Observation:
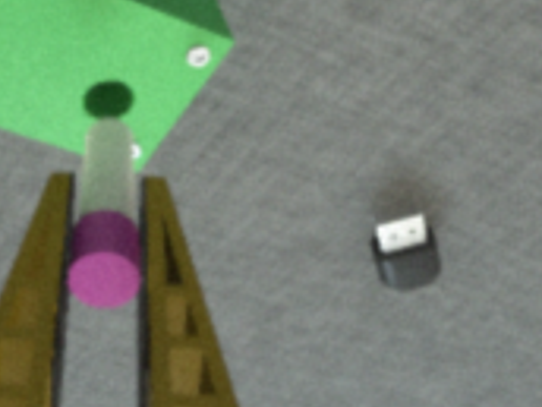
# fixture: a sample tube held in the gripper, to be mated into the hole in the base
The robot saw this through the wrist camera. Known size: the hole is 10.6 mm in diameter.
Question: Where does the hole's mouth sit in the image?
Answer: (108, 101)
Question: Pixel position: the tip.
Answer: (109, 136)
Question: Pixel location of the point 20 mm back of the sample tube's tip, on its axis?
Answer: (107, 197)
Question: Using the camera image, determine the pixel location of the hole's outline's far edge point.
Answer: (112, 119)
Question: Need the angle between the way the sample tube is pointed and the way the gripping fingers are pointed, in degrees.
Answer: 0
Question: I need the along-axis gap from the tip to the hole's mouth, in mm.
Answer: 11.5
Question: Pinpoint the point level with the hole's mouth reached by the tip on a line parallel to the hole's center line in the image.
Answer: (101, 98)
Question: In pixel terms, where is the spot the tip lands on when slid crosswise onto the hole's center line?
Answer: (116, 138)
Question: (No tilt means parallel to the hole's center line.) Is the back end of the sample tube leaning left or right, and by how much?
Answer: Left, 8°
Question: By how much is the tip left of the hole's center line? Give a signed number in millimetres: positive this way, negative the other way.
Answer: 1.2
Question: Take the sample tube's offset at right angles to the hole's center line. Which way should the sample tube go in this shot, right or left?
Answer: It should go right.
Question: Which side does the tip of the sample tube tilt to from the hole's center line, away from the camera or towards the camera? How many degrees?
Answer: 11 degrees away
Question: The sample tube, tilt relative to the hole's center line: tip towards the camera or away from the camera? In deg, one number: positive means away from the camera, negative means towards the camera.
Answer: 11
